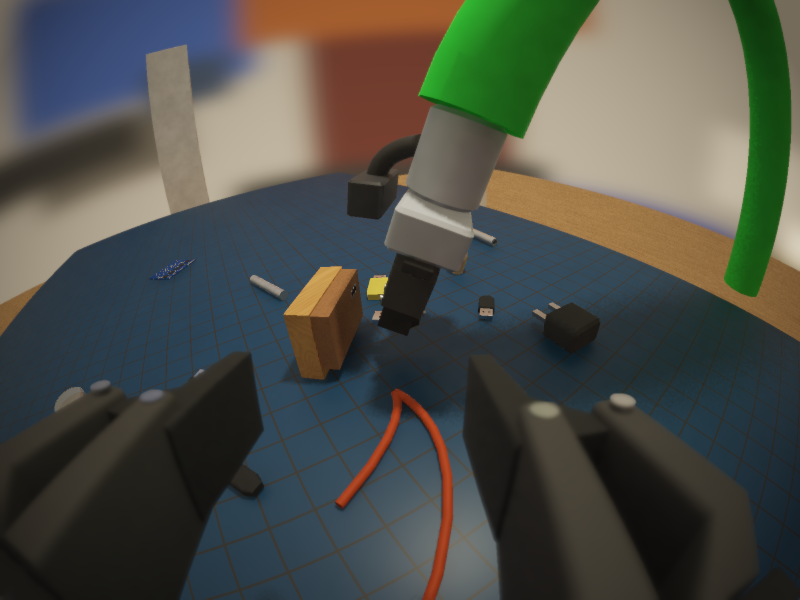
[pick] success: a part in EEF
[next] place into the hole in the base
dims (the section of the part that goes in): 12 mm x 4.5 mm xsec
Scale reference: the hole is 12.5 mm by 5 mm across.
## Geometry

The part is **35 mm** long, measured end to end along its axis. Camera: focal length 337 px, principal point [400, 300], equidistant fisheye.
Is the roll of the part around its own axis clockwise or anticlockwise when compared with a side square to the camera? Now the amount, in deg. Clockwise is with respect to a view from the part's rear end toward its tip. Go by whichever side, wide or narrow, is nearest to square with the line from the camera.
Hard to tell from this view: probably between 21° anticlockwise and 52° anticlockwise. A closer look or another angle would help.

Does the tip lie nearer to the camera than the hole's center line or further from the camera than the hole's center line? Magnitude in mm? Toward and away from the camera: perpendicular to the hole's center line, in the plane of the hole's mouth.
Hard to tell from this view: probably between 14 mm nearer and 2 mm nearer. I'd look again from closer, or from another side.

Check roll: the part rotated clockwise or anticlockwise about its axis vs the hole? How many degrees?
Can't tell exactly from this view: somewhere between 13° clockwise and 17° anticlockwise. I'd look again from closer, or from another side.

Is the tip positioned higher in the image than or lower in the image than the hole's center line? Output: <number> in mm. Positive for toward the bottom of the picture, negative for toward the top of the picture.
20

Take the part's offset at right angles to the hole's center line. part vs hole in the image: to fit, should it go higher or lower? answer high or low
high

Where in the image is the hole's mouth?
[353, 290]

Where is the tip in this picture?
[373, 317]

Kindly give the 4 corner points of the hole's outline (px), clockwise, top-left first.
[355, 284], [356, 289], [352, 297], [351, 291]

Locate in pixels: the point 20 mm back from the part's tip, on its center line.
[399, 318]

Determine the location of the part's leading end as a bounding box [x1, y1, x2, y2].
[371, 310, 375, 323]

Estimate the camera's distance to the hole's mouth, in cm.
27.2 cm

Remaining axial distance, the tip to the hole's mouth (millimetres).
19 mm

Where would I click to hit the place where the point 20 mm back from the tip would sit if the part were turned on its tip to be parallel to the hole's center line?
[399, 318]

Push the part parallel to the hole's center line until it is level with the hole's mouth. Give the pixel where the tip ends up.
[350, 316]

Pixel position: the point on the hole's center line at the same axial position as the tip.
[376, 291]
